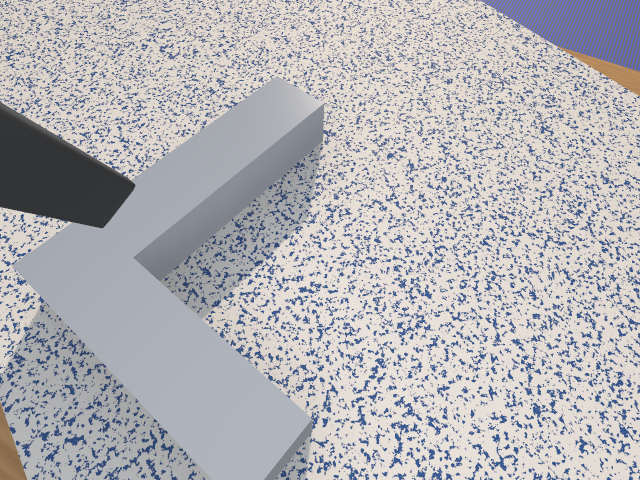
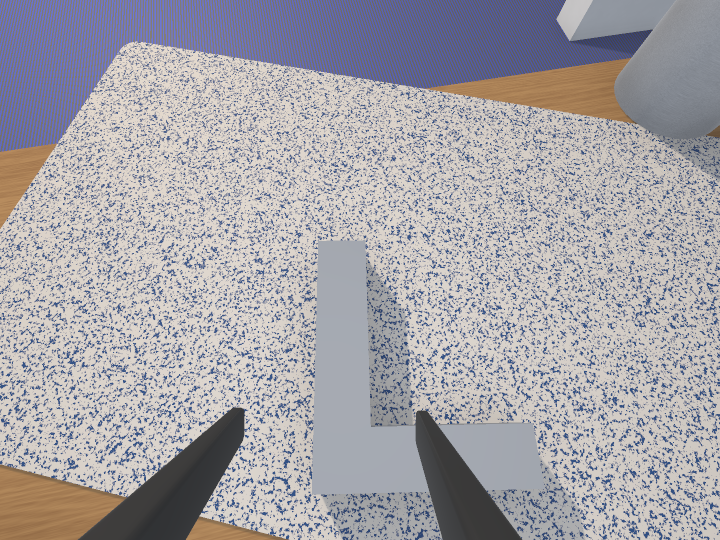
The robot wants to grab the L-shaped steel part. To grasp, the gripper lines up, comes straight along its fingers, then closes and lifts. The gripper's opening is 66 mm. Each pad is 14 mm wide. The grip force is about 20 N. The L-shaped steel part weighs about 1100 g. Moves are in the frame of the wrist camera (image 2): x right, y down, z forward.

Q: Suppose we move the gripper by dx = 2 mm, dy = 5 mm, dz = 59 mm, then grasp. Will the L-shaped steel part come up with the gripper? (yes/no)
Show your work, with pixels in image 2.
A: Open fingertips: (281, 386) and (401, 387)
Their height above the table: 11 mm
Way in: clear.
The fingers overlap it by 17 mm from their tips.
Width at the pads: 28 mm
Once gripped, the pads press on it head-on.
Weight: about 1100 g
Center of mass: (381, 390)
The pads can hold that.
Answer: yes

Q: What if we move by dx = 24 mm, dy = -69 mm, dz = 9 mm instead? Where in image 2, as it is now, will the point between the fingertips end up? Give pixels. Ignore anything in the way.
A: (390, 246)

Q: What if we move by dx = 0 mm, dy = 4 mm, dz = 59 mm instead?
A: (338, 384)

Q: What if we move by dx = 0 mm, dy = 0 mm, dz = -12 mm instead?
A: (327, 439)

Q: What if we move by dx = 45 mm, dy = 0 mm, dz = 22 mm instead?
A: (434, 403)

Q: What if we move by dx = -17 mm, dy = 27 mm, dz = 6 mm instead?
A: (289, 485)

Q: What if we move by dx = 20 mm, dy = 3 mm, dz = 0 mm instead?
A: (382, 432)

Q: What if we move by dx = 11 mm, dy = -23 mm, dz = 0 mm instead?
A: (357, 364)

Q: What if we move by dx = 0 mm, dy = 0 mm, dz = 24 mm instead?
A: (334, 401)
